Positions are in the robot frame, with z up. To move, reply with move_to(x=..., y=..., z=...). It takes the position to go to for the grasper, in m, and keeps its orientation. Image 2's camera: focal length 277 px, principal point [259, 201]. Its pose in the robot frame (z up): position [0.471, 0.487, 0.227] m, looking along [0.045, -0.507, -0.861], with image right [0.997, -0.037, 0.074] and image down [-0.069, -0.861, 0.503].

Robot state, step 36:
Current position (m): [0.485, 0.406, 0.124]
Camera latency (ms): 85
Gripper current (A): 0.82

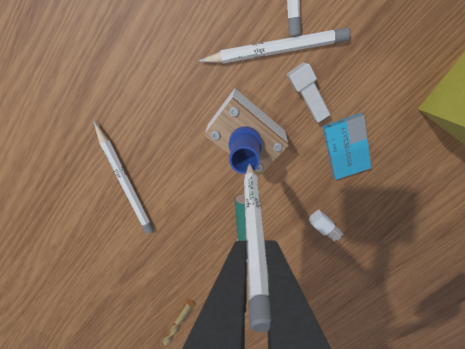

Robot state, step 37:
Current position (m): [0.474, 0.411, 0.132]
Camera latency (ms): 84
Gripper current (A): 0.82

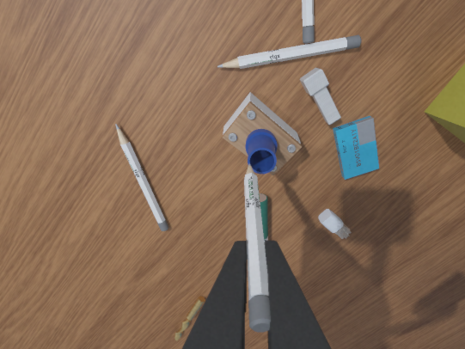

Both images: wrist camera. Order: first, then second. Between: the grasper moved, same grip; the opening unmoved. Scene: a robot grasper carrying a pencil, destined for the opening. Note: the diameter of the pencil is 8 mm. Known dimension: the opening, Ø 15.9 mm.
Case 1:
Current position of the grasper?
[0.474, 0.411, 0.132]

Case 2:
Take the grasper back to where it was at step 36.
move_to(x=0.485, y=0.406, z=0.124)
